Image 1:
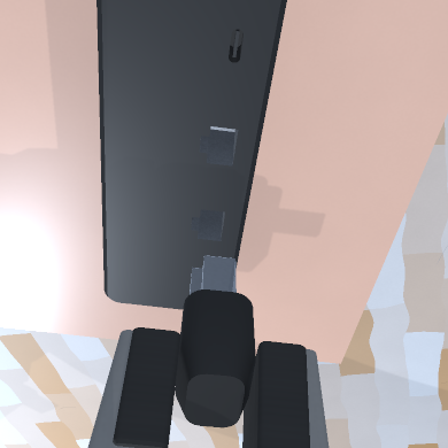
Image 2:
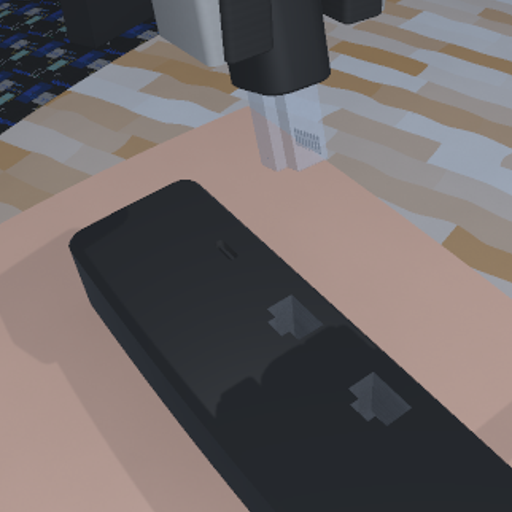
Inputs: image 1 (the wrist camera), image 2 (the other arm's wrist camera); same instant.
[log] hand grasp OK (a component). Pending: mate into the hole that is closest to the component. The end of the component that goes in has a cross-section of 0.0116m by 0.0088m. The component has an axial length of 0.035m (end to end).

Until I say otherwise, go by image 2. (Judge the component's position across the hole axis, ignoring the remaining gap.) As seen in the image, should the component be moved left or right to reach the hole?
Left

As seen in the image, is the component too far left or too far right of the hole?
Too far right

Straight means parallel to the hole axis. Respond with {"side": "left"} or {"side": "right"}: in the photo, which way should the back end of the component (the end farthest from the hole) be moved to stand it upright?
{"side": "right"}

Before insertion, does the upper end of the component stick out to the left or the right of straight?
left

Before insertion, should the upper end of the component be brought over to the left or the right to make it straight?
right

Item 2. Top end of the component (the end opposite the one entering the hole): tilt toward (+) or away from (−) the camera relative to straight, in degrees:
-12°
